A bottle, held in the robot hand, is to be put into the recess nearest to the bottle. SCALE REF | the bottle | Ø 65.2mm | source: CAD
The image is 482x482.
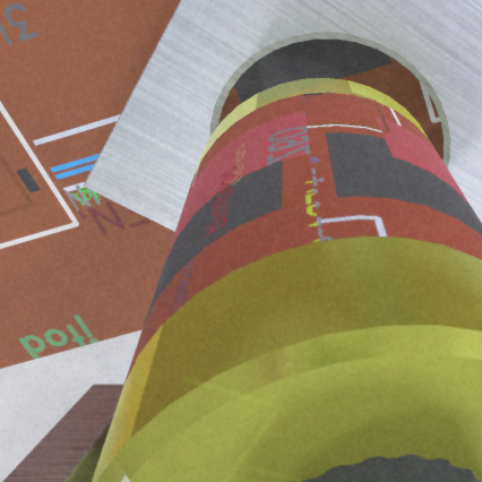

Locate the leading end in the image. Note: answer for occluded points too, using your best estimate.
(322, 190)
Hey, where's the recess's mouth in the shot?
(332, 151)
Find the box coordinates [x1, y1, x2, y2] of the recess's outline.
[216, 39, 444, 246]
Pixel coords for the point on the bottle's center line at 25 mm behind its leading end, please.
(328, 238)
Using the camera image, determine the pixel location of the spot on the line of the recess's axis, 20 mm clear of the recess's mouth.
(326, 181)
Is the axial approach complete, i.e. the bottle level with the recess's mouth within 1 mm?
No
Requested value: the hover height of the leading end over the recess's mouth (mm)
18.7
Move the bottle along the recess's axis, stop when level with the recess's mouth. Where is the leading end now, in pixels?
(327, 161)
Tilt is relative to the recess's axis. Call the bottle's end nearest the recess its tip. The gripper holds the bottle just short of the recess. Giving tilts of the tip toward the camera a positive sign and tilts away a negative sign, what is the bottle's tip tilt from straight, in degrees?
-2°
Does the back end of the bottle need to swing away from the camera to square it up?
Yes
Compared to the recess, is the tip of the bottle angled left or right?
Left.
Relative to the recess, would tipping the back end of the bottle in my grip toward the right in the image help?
No
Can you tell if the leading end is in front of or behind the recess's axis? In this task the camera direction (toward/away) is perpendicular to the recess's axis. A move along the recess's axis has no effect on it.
Behind
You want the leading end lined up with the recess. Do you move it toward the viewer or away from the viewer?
Toward
